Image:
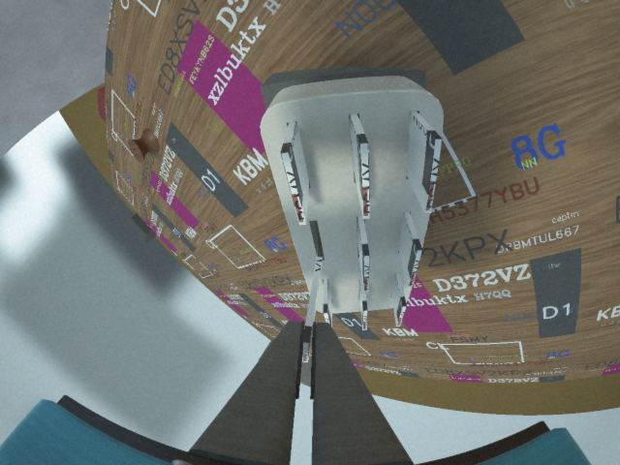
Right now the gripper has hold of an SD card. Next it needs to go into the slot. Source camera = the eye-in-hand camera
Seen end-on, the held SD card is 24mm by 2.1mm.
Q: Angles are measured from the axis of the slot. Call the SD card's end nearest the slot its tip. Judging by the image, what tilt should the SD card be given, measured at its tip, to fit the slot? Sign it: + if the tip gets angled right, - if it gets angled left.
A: -6°
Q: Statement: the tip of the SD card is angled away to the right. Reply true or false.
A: true
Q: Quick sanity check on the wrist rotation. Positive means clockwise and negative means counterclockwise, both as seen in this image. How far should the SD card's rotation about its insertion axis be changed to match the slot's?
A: -11°
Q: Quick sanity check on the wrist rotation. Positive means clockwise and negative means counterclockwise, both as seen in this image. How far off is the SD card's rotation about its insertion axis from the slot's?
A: 11°
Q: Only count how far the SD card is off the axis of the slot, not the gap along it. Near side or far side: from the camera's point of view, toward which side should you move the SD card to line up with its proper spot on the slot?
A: Near side
